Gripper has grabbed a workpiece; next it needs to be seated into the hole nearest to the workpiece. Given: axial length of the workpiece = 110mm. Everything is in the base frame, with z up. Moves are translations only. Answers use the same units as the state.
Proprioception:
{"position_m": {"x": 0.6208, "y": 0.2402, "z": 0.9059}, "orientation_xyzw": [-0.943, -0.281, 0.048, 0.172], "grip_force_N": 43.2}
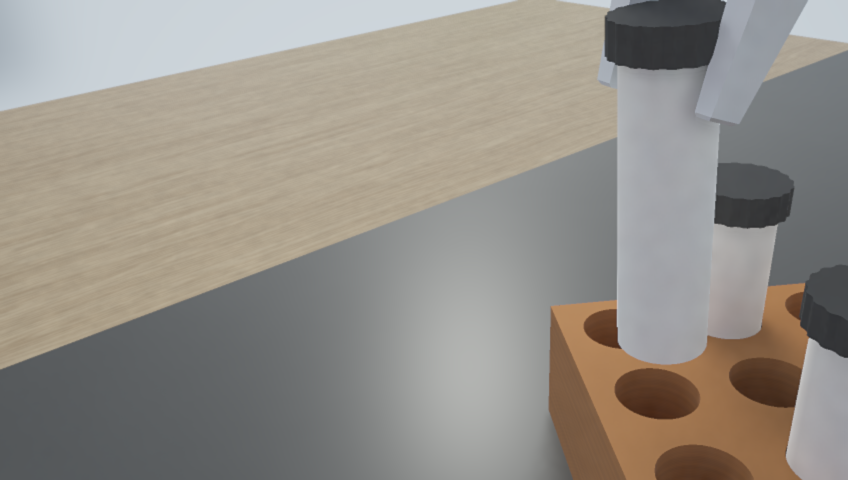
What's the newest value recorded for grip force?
43.2 N
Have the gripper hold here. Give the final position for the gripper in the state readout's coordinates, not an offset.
{"x": 0.6208, "y": 0.2402, "z": 0.9059}
